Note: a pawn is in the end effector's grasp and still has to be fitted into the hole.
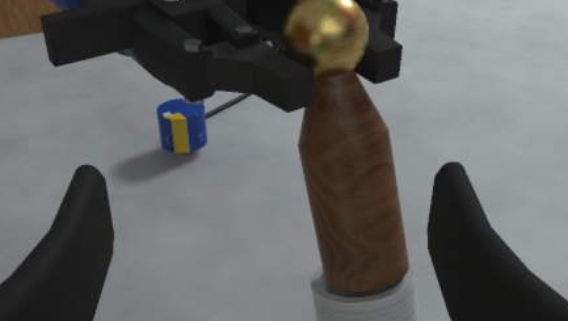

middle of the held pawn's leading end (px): (366, 272)
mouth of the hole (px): (361, 275)
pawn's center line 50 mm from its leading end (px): (337, 106)
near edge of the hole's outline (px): (364, 297)
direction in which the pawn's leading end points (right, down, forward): [0.20, 0.91, 0.37]
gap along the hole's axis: 1.6 mm
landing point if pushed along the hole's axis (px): (367, 276)

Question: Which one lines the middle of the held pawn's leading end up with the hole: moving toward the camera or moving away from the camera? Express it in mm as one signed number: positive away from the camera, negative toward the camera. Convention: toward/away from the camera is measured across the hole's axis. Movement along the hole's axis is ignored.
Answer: 1.0

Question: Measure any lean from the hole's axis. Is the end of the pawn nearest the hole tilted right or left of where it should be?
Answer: right

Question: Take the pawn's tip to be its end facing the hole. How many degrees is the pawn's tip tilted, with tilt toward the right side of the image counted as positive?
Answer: 2°

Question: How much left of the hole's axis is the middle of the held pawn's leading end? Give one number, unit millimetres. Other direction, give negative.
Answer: -1.7

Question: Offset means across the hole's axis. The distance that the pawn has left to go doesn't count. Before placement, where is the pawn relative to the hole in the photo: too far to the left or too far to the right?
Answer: It's too far to the right.

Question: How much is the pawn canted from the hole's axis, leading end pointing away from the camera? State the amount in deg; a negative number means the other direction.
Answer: -1
